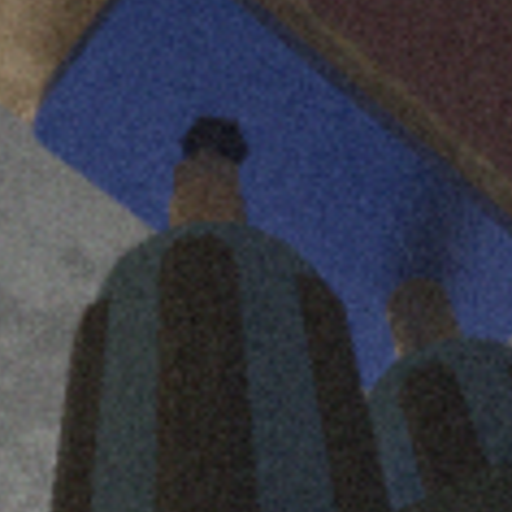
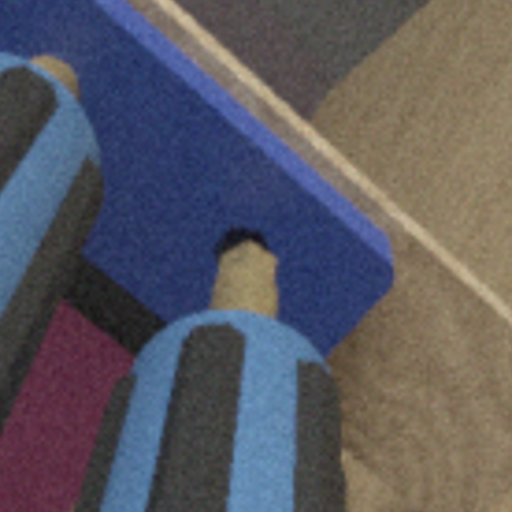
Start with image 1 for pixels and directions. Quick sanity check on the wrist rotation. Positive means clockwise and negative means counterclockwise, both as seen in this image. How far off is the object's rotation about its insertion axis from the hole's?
21°

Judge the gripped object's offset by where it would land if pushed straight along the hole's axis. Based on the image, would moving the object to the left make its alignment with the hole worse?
Yes

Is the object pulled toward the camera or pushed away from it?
pushed

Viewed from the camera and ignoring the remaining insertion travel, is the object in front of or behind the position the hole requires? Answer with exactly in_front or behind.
behind

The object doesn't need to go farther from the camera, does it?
No, it doesn't.
